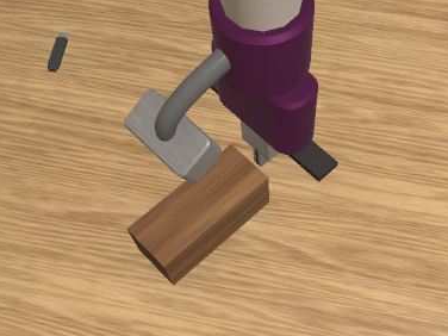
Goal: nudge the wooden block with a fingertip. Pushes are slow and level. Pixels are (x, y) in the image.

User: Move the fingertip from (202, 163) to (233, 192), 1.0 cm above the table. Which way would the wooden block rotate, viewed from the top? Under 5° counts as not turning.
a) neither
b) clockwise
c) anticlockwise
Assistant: b
